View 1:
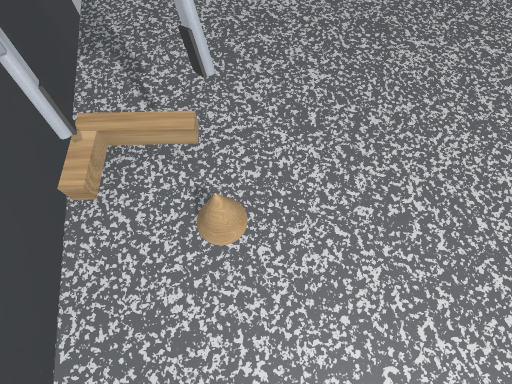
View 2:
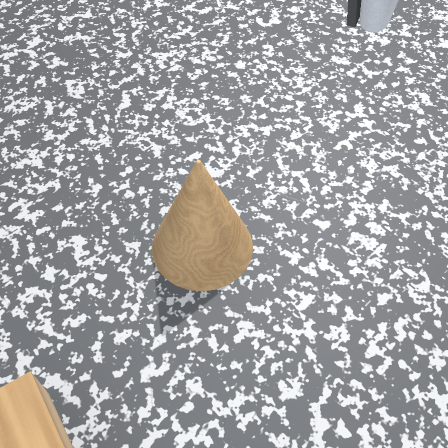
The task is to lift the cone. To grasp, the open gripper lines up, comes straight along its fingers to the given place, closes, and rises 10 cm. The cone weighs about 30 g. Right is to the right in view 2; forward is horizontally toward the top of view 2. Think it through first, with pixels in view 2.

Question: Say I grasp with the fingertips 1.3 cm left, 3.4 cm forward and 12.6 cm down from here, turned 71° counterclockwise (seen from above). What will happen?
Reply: Open fingertips: (131, 228) and (243, 147)
Their height above the table: 4.4 cm
Way in: clear.
The fingers overlap it by 2.3 cm from their tips.
Width at the pads: 2.0 cm
Once gripped, the pads press on it about 20° from head-on.
Weight: about 30 g
Center of mass: (201, 227)
The pads can hold that.
Answer: It's held firmly, and lifts cleanly.
